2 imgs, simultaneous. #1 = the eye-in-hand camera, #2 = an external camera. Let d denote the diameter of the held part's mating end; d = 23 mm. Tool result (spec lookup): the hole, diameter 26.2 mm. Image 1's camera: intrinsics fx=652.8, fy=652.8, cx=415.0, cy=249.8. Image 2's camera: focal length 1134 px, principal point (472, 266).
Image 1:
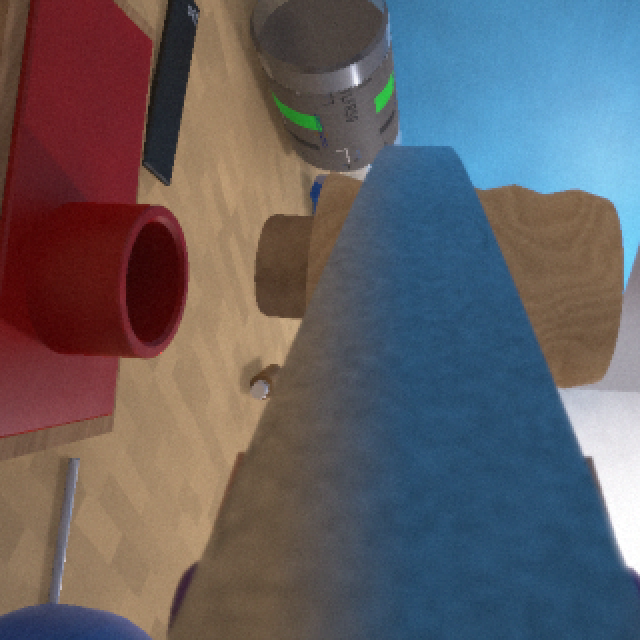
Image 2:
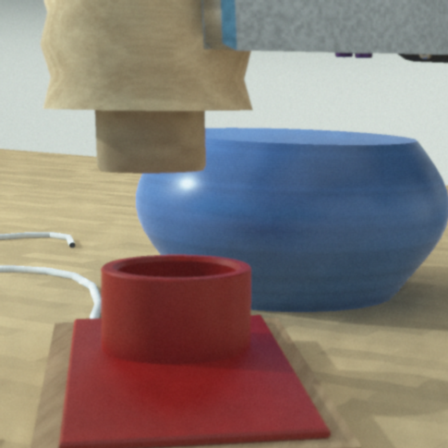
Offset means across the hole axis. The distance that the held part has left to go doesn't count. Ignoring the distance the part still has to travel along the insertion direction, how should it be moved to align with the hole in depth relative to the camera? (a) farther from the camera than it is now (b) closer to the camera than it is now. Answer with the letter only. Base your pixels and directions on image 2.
a
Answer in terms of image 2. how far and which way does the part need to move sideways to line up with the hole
5 mm right
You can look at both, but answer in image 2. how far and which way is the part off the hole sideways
5 mm left
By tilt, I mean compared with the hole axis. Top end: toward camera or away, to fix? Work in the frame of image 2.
toward
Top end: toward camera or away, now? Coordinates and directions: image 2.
away
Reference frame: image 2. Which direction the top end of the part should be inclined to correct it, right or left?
It should be inclined to the right.
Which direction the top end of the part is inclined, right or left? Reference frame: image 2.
It is inclined to the left.
